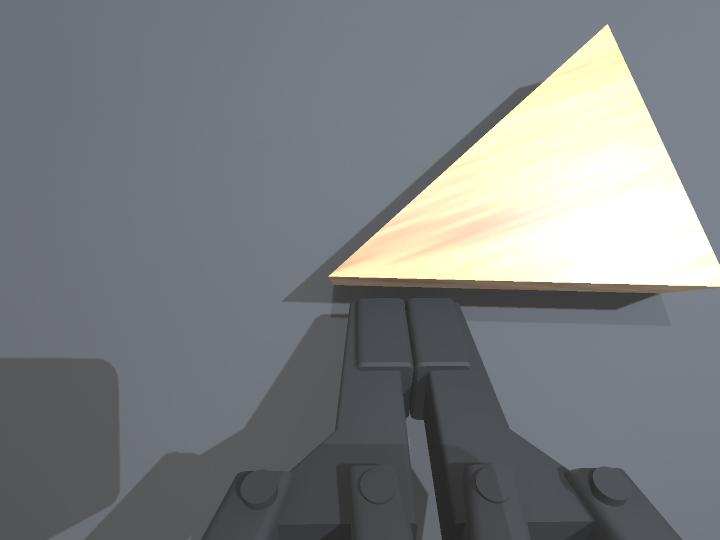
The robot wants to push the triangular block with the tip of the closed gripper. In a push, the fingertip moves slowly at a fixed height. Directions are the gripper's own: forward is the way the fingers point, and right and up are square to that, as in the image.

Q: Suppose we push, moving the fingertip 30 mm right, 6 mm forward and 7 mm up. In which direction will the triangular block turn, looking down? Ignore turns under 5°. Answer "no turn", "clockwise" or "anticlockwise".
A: no turn

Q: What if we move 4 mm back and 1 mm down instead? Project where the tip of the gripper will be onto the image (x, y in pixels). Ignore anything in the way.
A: [404, 340]
